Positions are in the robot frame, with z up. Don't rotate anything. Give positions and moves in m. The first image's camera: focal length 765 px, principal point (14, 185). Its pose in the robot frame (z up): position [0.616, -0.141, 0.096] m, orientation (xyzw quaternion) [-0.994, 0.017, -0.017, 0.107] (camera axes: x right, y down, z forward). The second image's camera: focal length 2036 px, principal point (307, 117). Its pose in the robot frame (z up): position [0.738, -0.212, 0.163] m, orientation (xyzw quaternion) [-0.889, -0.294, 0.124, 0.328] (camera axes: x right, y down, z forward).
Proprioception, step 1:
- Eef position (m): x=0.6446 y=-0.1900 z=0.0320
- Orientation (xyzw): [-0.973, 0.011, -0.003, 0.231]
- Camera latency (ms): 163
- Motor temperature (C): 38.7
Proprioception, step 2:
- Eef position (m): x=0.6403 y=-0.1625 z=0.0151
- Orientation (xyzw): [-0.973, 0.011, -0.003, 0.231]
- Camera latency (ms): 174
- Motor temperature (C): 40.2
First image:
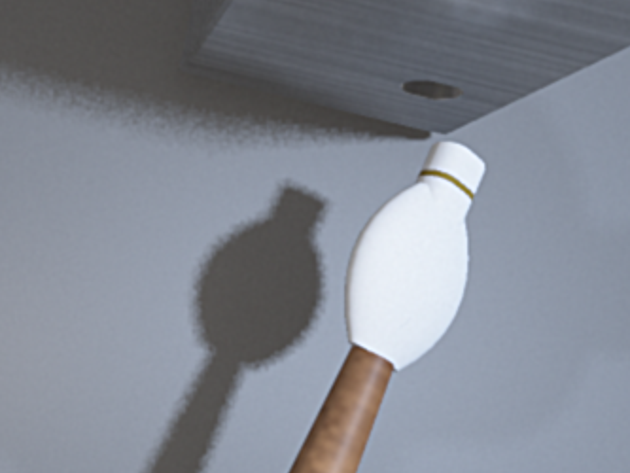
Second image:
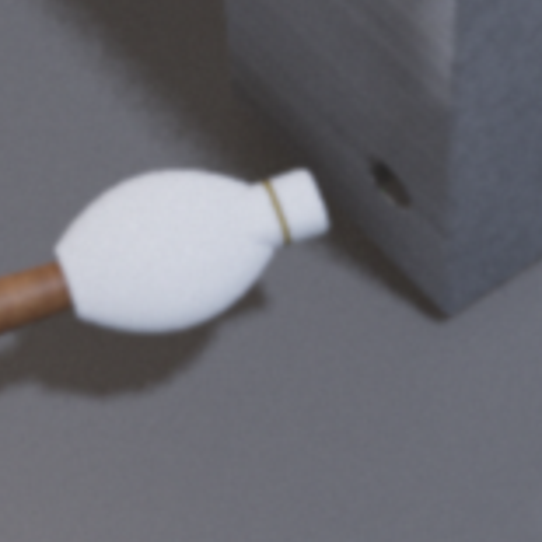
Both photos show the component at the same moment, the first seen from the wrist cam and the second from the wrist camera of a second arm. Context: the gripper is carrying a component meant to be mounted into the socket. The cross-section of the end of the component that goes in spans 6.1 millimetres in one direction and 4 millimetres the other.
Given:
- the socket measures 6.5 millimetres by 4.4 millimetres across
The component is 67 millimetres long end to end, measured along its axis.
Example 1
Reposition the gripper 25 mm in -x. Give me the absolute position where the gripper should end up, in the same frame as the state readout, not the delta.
x=0.6153 y=-0.1625 z=0.0151
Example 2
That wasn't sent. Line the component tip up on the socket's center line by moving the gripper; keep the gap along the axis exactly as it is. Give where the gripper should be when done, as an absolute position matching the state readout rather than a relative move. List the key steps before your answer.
Now at x=0.6403 y=-0.1625 z=0.0151
Move by x=-0.0009 y=0.0002 z=-0.0054
x: 0.6403 - 0.0009 = 0.6394
y: -0.1625 + 0.0002 = -0.1623
z: 0.0151 - 0.0054 = 0.0097
So: x=0.6394 y=-0.1623 z=0.0097
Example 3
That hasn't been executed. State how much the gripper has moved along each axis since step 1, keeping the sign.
x=-0.0043 y=0.0275 z=-0.0169
